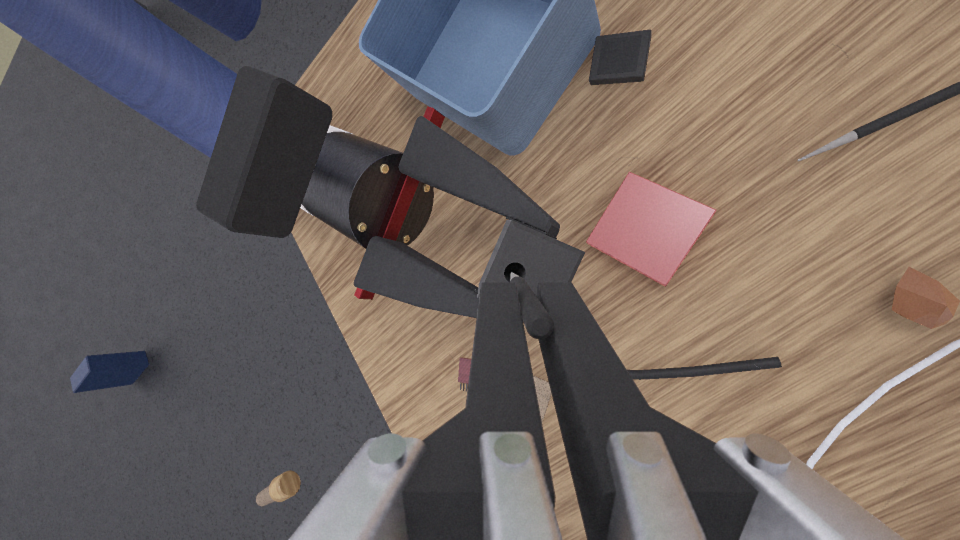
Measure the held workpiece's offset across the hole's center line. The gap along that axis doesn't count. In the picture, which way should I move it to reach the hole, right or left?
right
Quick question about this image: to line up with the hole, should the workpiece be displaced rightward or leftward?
It should be displaced rightward.
